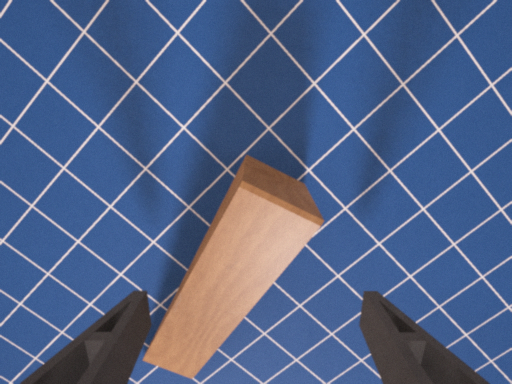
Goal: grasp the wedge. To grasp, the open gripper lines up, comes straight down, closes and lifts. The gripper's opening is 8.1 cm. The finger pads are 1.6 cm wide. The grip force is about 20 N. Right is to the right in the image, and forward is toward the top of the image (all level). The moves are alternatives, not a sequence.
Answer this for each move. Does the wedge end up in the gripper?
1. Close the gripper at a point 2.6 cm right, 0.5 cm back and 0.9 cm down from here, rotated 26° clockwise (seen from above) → No.
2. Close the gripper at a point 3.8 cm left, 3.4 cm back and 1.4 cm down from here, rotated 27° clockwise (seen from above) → Yes.
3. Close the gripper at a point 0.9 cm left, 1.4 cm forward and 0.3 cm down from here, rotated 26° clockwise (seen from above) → Yes.
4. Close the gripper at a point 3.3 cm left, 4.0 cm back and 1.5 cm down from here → No.
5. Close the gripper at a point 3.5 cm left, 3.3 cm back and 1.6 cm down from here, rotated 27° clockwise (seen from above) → Yes.
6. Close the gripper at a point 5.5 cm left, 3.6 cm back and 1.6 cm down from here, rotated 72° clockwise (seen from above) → No.
